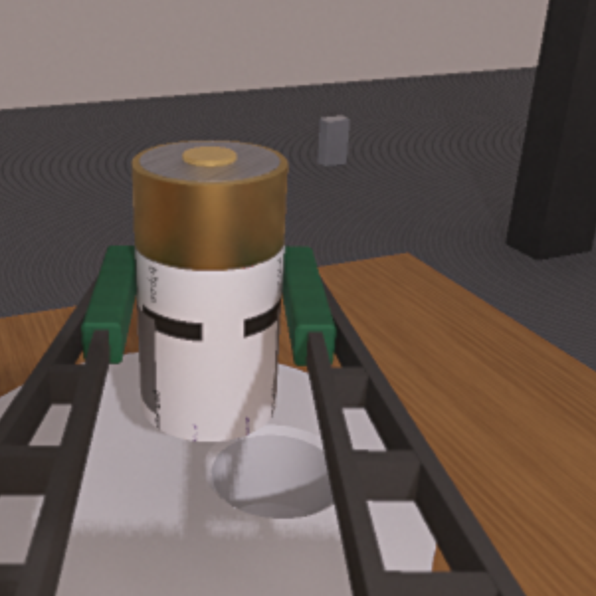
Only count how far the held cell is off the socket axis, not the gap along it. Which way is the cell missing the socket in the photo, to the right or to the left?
It's missing it to the left.
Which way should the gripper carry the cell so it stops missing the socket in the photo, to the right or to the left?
It should carry it to the right.
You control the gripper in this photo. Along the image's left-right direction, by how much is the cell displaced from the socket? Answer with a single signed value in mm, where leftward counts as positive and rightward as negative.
+17.7 mm
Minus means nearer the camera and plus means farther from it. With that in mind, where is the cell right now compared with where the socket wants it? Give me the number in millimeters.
-7.7 mm
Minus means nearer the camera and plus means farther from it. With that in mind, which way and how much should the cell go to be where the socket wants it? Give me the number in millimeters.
+7.7 mm
